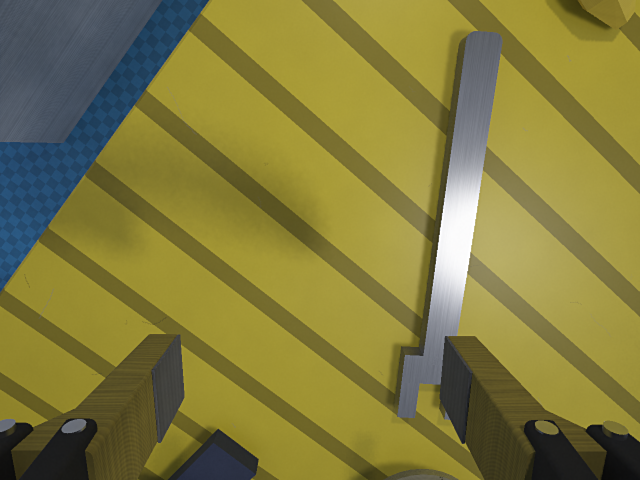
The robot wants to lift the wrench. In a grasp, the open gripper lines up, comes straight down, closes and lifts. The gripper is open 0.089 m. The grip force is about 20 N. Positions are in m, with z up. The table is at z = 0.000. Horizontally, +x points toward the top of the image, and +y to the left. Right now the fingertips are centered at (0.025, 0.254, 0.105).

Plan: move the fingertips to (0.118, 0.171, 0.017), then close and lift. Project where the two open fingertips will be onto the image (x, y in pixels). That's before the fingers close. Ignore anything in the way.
(390, 107) and (564, 109)

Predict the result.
The fingers miss it, and close on air.
